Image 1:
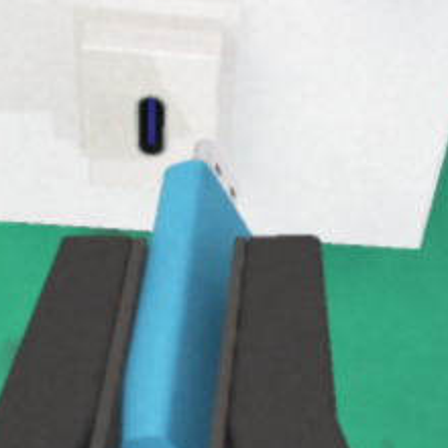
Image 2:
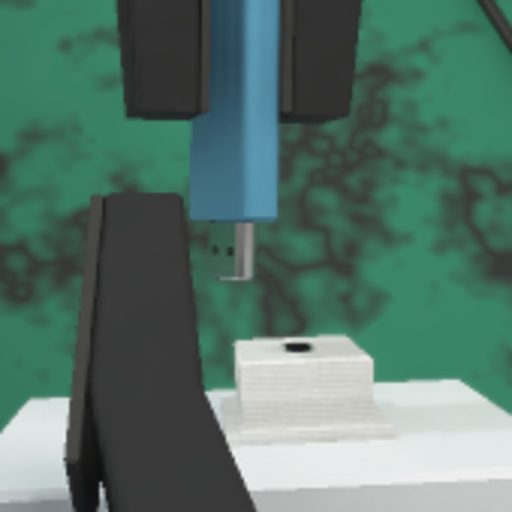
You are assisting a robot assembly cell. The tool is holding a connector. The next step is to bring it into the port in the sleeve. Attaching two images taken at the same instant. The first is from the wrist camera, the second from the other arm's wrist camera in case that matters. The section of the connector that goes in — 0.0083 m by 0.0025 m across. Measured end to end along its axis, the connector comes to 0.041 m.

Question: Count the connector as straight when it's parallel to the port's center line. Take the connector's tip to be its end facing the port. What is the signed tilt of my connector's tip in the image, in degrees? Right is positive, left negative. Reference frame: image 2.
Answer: -3°
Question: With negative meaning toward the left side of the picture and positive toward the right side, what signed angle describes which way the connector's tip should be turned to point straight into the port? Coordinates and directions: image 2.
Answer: +3°
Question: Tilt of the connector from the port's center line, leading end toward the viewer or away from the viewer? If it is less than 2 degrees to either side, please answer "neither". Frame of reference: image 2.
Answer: neither
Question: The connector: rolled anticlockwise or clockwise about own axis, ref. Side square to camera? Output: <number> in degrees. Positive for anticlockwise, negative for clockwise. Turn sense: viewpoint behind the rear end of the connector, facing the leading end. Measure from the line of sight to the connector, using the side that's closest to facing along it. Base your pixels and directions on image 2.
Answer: +31
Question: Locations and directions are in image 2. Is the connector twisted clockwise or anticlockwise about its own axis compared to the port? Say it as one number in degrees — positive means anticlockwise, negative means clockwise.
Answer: +29
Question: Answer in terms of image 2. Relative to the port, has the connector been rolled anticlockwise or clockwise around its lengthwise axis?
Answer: anticlockwise
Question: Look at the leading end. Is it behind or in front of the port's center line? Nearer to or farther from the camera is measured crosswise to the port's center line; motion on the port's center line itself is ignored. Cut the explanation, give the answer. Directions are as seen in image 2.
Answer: in front
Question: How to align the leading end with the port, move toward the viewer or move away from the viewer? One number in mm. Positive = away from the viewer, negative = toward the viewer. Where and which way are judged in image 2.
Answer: +3
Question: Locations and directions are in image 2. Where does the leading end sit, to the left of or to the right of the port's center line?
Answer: left
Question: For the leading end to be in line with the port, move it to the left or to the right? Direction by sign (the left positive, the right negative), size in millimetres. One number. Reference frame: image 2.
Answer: -8
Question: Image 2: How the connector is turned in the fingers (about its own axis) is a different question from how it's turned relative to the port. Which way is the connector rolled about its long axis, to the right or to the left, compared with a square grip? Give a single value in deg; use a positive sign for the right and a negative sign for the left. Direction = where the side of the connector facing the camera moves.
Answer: +20
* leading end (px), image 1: (218, 164)
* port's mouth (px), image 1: (151, 126)
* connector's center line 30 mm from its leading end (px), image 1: (187, 374)
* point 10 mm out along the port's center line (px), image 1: (144, 182)
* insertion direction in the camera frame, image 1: [-0.06, -0.75, 0.66]
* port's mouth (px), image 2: (298, 347)
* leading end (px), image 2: (230, 278)
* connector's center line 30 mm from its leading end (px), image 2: (234, 29)
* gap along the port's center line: 9 mm
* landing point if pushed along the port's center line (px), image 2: (234, 353)
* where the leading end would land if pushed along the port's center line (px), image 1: (220, 113)
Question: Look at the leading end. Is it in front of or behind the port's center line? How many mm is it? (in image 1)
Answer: in front, 3 mm
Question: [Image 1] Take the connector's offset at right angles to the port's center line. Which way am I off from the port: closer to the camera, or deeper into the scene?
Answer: Closer to the camera.
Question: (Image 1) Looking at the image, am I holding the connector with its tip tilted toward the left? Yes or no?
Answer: No
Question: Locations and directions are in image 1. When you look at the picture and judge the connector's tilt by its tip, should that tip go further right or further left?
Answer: The tip should go further left.
